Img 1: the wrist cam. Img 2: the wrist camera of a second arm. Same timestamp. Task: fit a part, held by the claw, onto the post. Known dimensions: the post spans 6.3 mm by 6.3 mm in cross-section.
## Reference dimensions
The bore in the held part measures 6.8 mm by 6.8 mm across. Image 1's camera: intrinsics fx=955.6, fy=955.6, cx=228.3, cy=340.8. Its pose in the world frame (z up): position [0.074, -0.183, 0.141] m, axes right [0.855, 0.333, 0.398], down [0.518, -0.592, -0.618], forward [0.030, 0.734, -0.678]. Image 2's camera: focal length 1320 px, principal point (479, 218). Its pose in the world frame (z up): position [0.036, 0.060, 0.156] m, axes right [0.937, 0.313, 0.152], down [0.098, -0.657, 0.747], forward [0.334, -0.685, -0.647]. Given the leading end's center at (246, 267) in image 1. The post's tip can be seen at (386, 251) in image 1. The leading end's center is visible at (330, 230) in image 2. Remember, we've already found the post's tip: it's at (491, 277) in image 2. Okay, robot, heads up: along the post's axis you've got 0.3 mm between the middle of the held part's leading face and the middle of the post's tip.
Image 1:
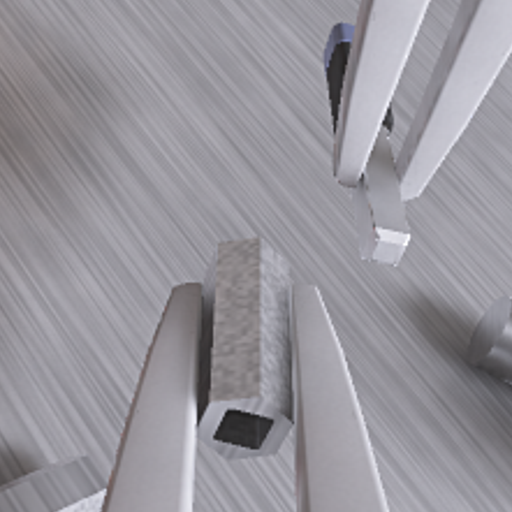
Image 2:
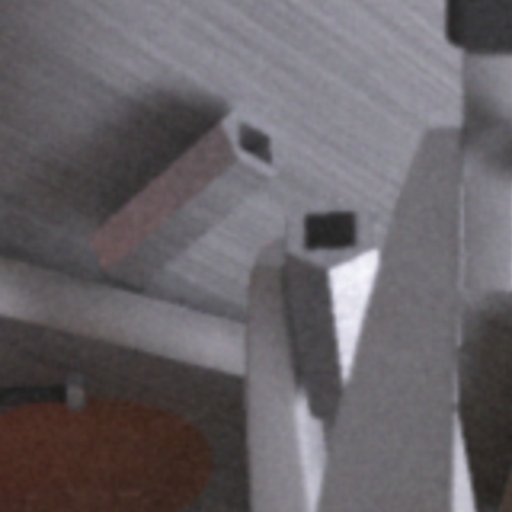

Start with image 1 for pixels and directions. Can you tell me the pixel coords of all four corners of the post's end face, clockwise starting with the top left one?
(376, 235), (407, 242), (395, 267), (365, 261)
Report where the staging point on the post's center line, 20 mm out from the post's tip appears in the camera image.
(401, 334)
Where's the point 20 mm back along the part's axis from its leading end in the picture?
(244, 353)
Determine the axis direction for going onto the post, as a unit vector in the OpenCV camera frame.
[0.02, -0.66, 0.75]
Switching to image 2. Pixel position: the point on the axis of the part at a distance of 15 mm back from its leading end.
(339, 307)
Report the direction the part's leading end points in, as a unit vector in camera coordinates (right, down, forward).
[0.00, -0.70, -0.71]
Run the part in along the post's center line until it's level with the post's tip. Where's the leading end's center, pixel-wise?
(329, 228)
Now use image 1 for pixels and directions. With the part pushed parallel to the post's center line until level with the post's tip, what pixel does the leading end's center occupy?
(246, 266)
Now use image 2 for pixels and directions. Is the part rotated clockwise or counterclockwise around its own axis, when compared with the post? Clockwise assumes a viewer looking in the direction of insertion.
Clockwise
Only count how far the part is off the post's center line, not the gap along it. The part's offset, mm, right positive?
-19.8 mm
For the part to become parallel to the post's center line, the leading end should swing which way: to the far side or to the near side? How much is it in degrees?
2° to the far side
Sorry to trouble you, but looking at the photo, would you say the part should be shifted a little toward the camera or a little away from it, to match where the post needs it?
toward
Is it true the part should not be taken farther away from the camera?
Yes
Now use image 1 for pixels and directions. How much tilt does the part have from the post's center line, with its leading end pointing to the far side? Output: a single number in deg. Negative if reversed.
-2
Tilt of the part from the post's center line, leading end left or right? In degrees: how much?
1° right
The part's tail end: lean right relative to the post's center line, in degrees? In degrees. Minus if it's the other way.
-1
